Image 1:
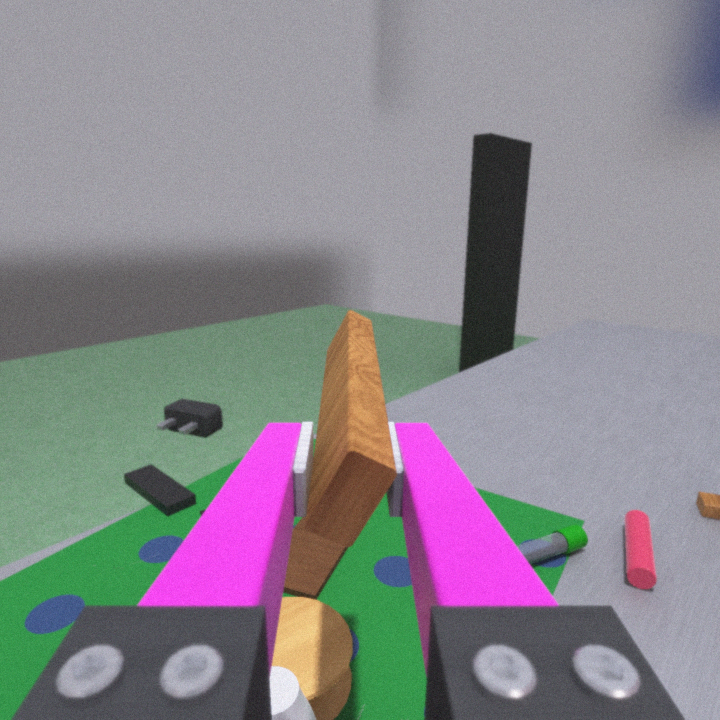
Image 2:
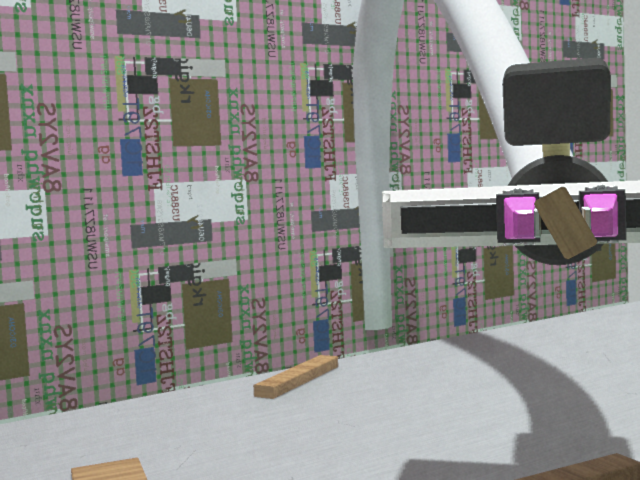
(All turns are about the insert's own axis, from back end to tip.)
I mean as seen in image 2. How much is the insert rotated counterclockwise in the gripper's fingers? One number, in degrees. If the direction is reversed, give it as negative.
27.6
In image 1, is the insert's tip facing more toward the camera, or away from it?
Away
